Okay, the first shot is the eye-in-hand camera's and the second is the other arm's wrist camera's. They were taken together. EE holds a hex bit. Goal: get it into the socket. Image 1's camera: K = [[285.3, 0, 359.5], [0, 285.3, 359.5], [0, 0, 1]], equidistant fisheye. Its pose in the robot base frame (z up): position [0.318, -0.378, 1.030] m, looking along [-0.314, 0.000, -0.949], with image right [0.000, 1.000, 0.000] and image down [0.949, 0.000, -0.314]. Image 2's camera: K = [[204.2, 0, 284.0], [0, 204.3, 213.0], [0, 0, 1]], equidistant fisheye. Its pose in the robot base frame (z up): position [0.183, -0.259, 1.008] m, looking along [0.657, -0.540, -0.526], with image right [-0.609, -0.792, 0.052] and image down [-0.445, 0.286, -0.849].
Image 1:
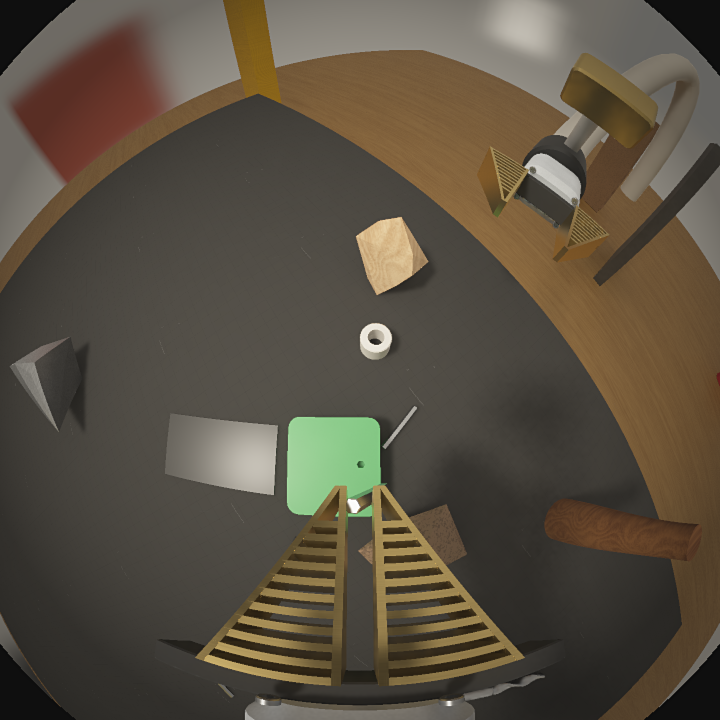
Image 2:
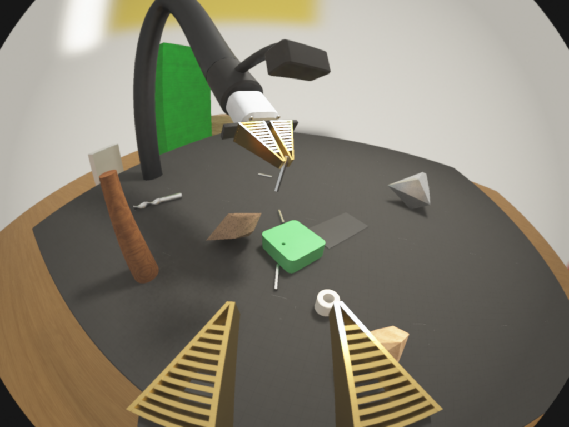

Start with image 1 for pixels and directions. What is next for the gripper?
Tilt the hex bit's rear end 18° right, pivoting on its leading end. Move the hex bit 8.7 mm left and 6.4 mm toward the top of the picture. Then guide it straight in.
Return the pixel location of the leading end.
(384, 488)
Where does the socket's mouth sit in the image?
(360, 464)
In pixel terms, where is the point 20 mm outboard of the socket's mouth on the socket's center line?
(361, 466)
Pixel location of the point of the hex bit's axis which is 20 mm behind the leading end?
(369, 496)
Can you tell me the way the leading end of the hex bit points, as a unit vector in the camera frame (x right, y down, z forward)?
[0.31, 0.30, 0.90]
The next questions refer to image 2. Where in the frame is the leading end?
(276, 191)
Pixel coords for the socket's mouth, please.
(283, 243)
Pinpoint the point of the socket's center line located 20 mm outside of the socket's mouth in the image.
(284, 230)
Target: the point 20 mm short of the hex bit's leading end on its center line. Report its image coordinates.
(281, 172)
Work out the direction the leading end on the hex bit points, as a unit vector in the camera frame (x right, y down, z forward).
[-0.29, 0.90, 0.33]
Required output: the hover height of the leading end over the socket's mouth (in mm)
68.6
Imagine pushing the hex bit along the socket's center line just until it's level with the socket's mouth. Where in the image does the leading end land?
(274, 243)
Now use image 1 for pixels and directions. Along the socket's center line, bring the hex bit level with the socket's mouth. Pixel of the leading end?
(375, 474)
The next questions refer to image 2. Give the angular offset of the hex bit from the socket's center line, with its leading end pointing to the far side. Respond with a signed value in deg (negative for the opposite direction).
-11
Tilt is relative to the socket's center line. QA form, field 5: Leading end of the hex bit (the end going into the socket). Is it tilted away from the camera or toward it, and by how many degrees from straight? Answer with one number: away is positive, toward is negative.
-11°
